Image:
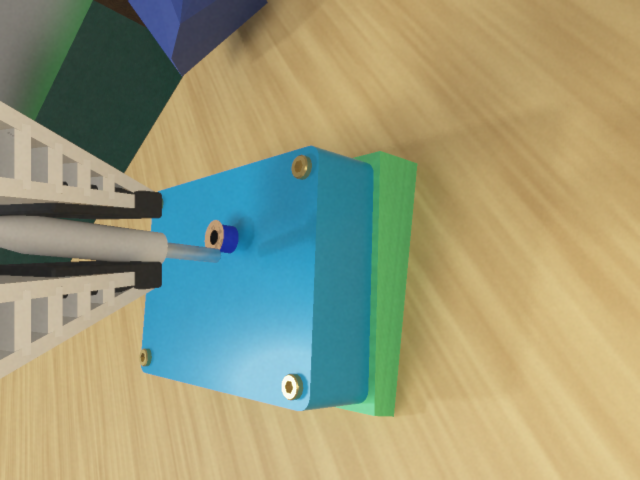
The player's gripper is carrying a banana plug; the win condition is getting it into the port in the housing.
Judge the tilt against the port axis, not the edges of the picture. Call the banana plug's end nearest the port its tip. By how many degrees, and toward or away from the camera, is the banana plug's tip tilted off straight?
3 degrees, away from the camera.
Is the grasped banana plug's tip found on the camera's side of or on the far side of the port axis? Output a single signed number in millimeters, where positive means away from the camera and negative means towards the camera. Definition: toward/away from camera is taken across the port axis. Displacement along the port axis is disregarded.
-6.6
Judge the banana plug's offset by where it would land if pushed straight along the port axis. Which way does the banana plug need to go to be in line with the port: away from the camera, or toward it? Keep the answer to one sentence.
It needs to go away from the camera.
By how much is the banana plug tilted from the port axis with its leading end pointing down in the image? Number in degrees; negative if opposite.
0
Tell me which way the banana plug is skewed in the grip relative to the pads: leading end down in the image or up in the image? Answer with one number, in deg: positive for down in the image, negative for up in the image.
7
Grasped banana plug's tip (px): [218, 255]
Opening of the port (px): [214, 237]
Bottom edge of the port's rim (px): [213, 245]
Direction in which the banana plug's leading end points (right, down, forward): [0.69, 0.12, 0.71]
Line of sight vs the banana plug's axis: 55°
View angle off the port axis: 59°
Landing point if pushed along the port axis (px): [224, 256]
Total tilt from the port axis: 3°
